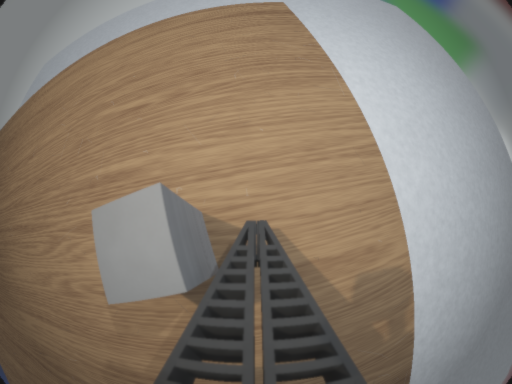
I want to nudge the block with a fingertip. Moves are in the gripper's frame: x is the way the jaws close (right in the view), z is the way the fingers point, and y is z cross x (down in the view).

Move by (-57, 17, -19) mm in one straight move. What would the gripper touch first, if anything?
The block

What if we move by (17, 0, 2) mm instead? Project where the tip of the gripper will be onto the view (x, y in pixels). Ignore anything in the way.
(282, 221)

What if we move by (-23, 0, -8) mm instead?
(218, 231)

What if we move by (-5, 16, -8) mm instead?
(248, 251)

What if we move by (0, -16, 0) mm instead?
(256, 202)
